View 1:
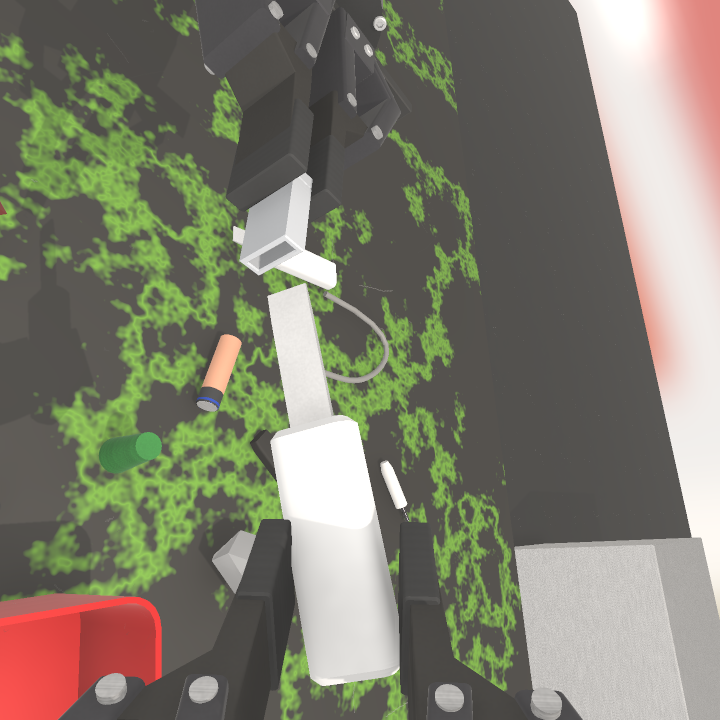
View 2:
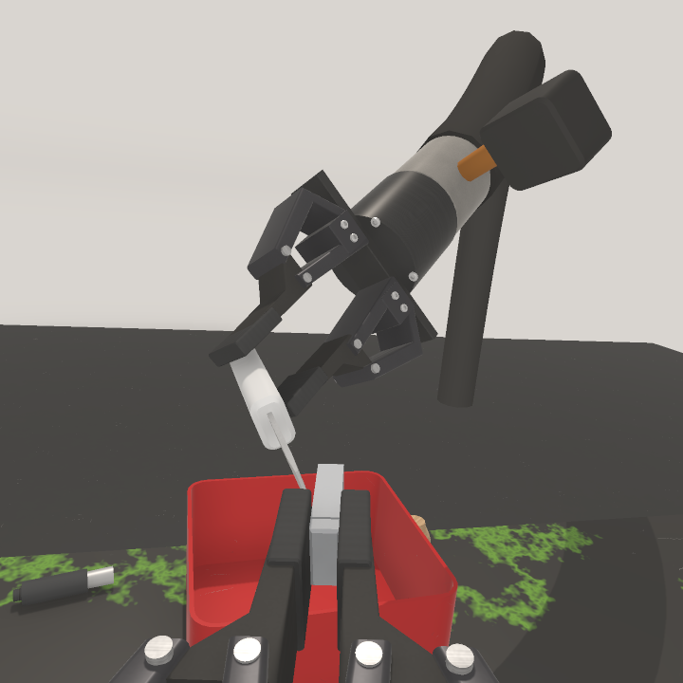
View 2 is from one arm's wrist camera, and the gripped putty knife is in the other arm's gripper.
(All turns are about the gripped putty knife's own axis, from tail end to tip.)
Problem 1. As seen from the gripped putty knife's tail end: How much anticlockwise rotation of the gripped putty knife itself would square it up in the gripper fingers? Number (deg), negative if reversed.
-16.7
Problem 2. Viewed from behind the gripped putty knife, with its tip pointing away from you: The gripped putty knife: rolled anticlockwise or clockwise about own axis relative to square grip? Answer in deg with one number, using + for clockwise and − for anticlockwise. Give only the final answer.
-16.7
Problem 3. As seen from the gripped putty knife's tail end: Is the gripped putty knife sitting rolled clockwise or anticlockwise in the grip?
Anticlockwise
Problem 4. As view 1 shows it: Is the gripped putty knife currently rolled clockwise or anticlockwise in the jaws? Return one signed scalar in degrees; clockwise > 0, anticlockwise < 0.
-16.7
